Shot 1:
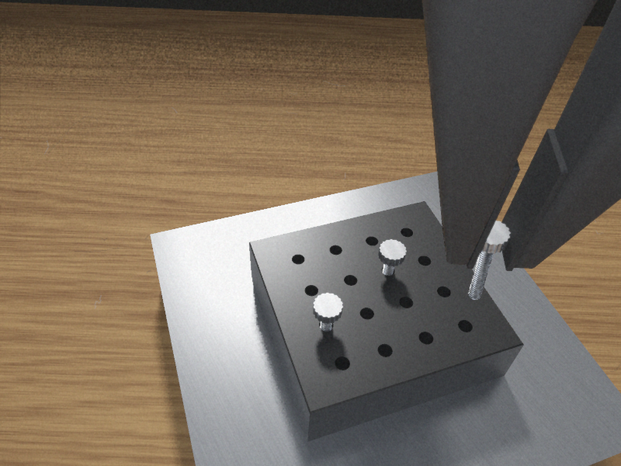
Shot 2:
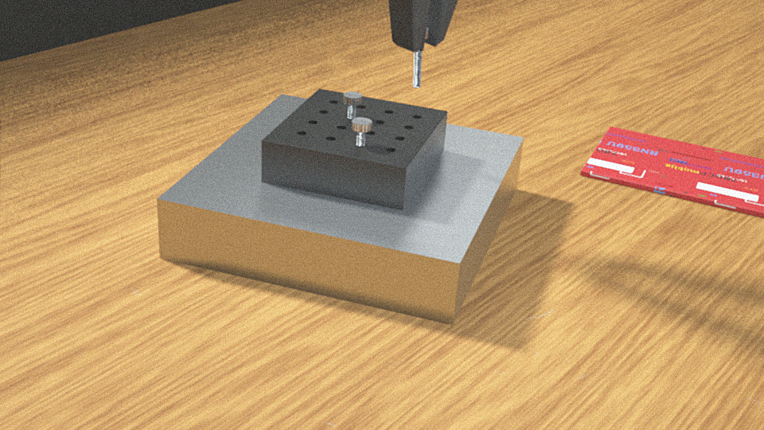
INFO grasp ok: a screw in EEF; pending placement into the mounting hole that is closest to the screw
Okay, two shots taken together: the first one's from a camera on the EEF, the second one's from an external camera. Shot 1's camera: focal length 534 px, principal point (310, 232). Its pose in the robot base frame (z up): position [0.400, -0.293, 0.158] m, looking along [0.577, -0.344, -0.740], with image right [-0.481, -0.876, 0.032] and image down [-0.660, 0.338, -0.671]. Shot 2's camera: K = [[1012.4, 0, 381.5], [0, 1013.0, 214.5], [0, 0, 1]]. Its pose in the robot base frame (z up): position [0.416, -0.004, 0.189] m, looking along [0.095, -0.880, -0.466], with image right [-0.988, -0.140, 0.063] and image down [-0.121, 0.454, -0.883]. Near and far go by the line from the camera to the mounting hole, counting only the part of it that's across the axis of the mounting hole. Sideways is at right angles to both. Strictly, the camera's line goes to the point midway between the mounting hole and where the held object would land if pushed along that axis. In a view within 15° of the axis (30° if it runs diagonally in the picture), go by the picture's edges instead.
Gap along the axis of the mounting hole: 12.4 mm
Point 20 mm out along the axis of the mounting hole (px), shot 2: (421, 67)
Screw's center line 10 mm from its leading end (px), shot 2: (417, 62)
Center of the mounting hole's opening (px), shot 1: (465, 326)
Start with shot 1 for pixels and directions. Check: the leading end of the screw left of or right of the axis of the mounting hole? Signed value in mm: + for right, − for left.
-1.0
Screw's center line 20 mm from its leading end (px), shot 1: (489, 241)
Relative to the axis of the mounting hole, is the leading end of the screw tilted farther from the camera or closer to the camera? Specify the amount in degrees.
Farther, 4°
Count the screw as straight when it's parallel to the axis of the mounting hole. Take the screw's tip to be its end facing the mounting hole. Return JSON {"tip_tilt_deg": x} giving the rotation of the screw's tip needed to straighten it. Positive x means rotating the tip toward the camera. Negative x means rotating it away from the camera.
{"tip_tilt_deg": 4}
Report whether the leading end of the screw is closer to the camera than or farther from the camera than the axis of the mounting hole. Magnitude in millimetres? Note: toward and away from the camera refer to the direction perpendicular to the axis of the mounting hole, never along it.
Farther, 0.4 mm
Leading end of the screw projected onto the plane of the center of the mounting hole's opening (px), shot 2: (414, 116)
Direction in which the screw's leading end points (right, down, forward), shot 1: [0.07, 0.66, 0.75]
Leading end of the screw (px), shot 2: (416, 86)
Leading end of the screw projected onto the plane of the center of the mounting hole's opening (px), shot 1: (462, 323)
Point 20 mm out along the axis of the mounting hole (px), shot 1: (486, 279)
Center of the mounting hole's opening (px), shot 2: (417, 116)
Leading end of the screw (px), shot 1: (474, 295)
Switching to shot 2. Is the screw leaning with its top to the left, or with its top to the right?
Top to the left
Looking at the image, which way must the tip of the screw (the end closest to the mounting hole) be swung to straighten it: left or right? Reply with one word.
left
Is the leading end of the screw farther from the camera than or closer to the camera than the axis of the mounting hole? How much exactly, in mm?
Closer, 0.1 mm
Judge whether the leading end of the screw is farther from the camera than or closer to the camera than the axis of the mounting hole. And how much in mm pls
Closer, 0.1 mm
